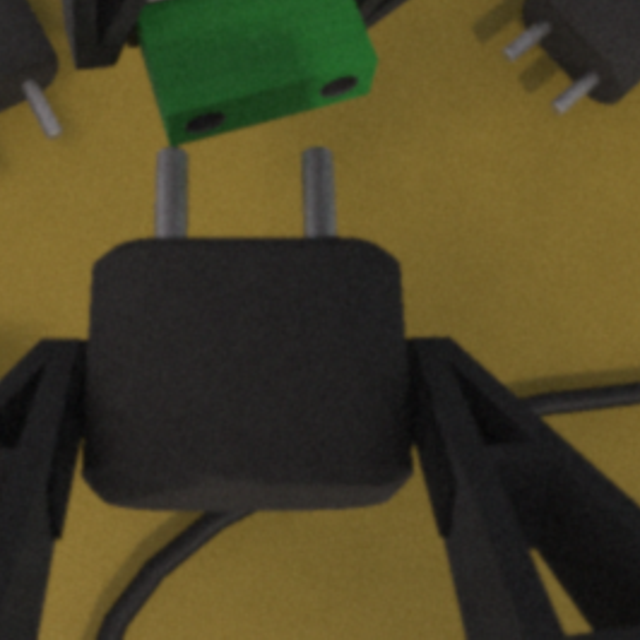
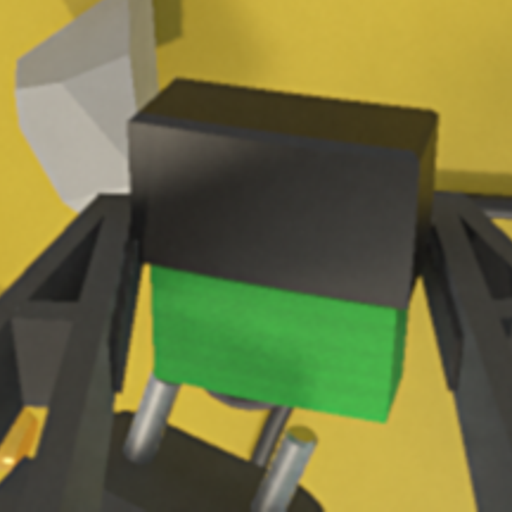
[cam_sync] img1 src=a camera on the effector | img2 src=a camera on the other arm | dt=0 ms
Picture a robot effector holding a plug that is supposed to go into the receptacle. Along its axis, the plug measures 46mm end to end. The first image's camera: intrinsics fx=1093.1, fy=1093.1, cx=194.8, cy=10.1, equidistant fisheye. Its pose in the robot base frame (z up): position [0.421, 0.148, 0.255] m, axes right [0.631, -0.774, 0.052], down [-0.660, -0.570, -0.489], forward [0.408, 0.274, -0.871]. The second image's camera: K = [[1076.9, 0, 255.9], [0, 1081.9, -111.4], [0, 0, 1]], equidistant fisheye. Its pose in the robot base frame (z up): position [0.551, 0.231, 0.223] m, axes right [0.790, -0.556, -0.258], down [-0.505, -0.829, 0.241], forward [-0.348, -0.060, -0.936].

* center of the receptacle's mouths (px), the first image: (273, 104)
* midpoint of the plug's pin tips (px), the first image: (244, 152)
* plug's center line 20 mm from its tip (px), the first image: (246, 295)
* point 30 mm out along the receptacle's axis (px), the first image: (345, 310)
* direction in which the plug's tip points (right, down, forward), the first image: [0.01, -0.82, 0.57]
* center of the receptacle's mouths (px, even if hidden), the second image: (279, 378)
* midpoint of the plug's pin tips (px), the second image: (235, 403)
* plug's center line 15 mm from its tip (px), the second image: (203, 480)
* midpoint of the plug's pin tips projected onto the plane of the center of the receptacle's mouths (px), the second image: (235, 369)
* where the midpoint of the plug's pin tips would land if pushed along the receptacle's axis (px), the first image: (232, 115)
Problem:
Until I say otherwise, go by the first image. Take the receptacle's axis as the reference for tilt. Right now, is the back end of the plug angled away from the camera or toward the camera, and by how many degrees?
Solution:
Toward the camera, 7 degrees
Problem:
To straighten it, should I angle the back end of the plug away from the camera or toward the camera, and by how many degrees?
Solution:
Away from the camera, 7 degrees
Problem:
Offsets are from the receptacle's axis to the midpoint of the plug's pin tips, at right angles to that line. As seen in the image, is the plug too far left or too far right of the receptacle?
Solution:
Too far left
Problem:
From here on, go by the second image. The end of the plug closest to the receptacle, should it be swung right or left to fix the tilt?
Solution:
It should be swung left.
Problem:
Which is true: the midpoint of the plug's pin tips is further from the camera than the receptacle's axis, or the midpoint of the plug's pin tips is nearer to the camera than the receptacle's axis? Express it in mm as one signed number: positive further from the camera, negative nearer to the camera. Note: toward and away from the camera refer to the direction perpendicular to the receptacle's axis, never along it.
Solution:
1.8
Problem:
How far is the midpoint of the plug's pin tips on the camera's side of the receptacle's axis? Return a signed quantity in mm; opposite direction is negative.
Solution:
-1.8
